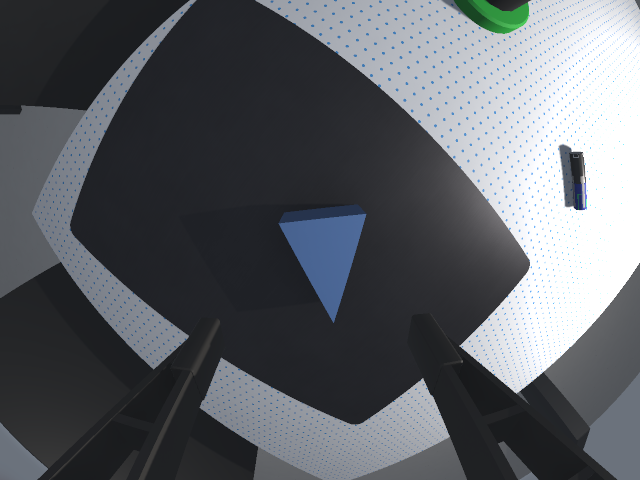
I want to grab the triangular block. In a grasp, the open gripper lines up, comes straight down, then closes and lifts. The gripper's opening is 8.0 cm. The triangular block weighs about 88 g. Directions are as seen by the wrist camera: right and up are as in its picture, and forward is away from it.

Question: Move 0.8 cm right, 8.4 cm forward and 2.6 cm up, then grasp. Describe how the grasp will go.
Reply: The fingers miss it, and close on air.

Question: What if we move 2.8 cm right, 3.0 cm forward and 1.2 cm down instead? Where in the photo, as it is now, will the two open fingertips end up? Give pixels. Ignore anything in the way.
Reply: (294, 338) and (438, 329)

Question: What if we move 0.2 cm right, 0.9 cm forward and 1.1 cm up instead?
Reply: (230, 305) and (407, 301)

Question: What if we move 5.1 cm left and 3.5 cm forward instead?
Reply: (165, 307) and (296, 311)

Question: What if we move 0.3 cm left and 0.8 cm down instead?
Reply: (218, 348) and (402, 346)

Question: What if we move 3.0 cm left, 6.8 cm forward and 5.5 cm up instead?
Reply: (213, 217) and (332, 214)

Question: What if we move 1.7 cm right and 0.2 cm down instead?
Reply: (261, 340) and (444, 330)

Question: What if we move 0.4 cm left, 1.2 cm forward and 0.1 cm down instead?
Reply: (222, 326) and (392, 324)

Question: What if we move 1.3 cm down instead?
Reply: (225, 361) and (407, 357)
